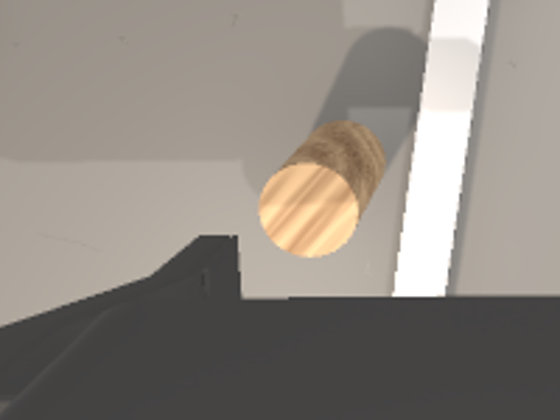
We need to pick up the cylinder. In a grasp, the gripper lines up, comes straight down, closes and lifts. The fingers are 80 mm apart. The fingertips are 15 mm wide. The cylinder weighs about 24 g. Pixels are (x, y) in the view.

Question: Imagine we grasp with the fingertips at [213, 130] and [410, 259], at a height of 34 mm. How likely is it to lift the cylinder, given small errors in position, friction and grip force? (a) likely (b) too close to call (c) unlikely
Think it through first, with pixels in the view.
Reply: Way in: clear.
The fingers overlap it by 15 mm from their tips.
Width at the pads: 31 mm
Once gripped, the pads press on it head-on.
Weight: about 24 g
Center of mass: [327, 183], 2 mm horizontally from the middle of where it's gripped
The pads can hold that.
Answer: a
